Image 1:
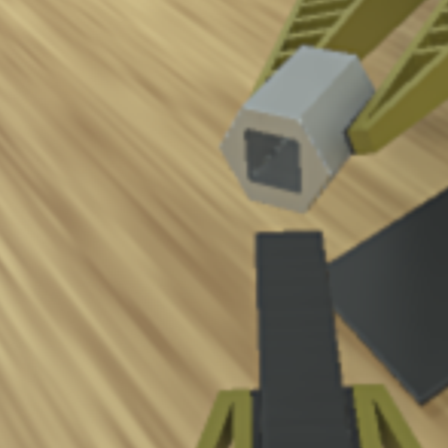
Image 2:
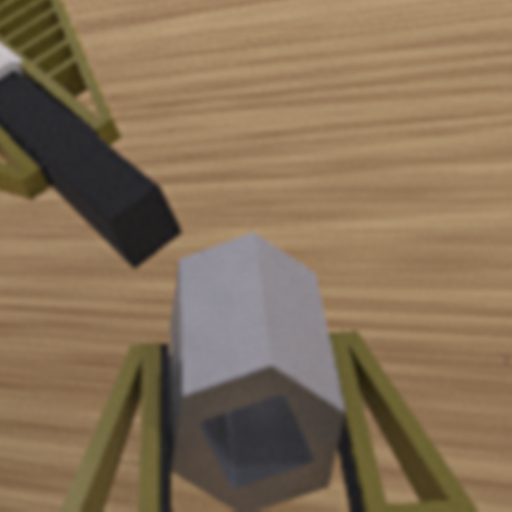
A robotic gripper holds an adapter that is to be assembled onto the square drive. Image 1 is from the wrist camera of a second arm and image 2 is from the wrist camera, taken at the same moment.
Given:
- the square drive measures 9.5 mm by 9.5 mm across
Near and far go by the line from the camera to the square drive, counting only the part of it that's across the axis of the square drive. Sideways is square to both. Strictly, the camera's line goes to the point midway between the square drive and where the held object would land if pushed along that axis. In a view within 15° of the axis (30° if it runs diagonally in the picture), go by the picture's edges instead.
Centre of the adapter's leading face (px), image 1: [272, 160]
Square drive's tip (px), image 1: [289, 260]
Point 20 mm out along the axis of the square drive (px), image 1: [283, 182]
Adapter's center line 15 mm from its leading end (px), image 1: [312, 116]
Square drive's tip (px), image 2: [146, 227]
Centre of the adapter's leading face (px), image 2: [242, 298]
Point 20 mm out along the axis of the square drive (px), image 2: [212, 286]
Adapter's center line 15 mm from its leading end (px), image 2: [251, 387]
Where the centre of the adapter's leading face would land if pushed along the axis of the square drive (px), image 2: [152, 220]
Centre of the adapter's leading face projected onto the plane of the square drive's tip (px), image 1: [279, 258]
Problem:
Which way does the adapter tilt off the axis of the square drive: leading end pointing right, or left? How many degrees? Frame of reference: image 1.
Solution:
29° left
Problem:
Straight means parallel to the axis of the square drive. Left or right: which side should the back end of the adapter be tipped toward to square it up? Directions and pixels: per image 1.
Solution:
Left
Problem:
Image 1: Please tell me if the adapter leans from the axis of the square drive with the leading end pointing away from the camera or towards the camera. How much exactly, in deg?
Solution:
1° away
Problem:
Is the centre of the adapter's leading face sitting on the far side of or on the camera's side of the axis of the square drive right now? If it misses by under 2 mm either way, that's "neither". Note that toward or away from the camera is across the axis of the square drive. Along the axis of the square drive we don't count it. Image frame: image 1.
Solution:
neither
